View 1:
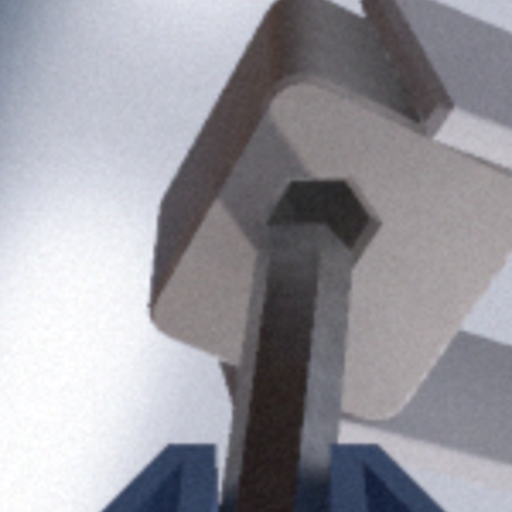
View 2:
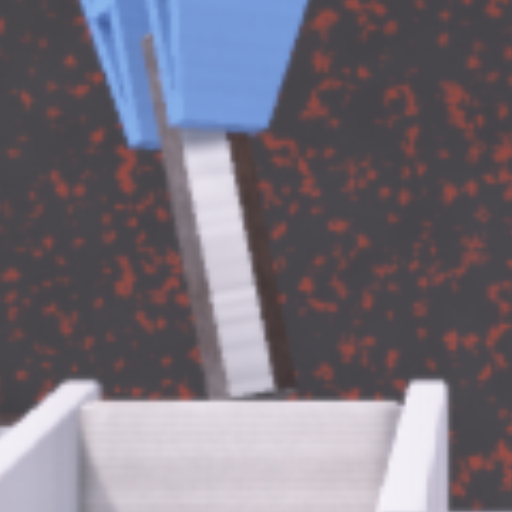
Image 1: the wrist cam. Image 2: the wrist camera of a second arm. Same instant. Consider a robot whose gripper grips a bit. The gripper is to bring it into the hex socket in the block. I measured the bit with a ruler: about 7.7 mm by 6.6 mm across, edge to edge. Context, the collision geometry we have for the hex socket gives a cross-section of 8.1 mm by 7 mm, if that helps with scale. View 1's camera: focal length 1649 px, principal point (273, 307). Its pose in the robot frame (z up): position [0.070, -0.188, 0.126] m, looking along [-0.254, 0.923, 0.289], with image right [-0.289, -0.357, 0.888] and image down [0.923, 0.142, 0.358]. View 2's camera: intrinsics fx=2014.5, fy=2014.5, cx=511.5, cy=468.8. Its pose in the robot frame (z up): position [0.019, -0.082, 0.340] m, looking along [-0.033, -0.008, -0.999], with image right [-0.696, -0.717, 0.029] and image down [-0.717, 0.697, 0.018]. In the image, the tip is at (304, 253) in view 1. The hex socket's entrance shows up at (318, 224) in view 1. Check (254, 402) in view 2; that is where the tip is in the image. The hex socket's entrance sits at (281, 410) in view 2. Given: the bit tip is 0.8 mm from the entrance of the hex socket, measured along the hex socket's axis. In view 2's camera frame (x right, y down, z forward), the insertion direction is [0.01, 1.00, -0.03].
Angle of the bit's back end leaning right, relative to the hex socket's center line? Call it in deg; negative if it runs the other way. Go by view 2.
-11
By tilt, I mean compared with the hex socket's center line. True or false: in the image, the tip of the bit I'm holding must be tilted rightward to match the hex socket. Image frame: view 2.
False
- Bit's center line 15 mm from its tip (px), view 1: (288, 390)
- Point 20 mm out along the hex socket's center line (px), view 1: (325, 376)
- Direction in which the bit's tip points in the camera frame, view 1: [0.09, -0.68, 0.73]
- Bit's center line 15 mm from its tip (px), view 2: (222, 233)
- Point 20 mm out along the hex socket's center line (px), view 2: (281, 182)
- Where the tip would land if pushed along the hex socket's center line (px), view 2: (254, 410)
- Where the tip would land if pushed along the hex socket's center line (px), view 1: (304, 247)
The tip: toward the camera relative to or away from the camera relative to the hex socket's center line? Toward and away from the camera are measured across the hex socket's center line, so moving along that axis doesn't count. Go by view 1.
Away
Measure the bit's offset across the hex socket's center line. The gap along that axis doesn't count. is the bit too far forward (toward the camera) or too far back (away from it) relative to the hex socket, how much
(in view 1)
too far back, 2.1 mm
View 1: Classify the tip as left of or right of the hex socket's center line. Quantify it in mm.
Left, 1.2 mm
